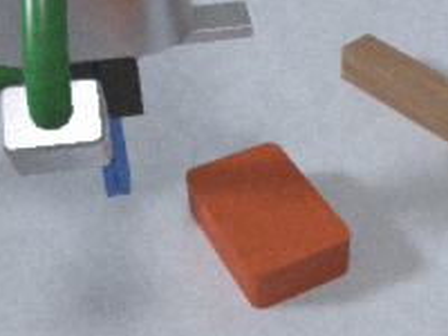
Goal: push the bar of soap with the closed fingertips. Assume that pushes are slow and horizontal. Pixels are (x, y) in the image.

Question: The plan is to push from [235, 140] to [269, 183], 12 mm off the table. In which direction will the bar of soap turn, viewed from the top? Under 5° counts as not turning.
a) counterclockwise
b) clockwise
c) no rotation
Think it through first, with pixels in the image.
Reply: In the image, it goes mostly down.
The center of mass is at [265, 220].
The push's line passes right of the center of mass.
Pushing down, right of the center of mass, turns it clockwise.
Answer: b
